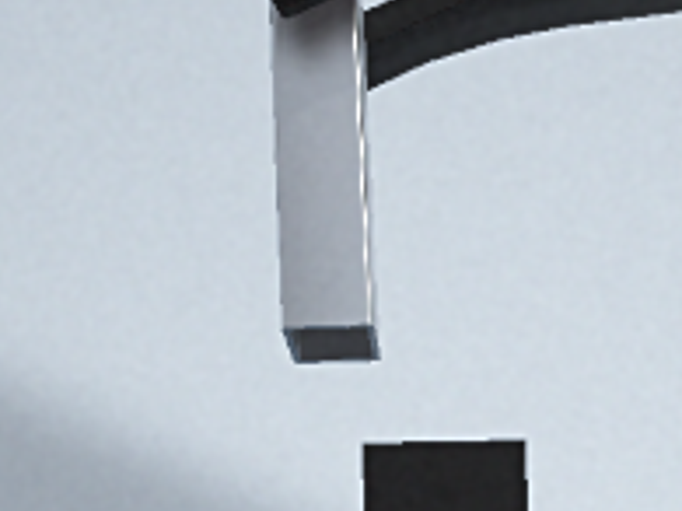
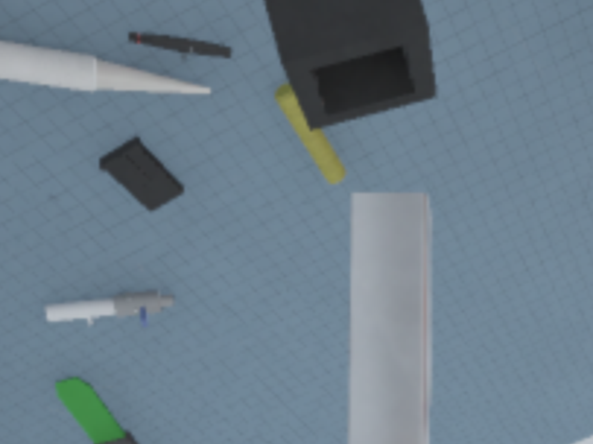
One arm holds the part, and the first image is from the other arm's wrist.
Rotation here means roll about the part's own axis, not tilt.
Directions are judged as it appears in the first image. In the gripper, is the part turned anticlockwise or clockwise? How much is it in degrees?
0°
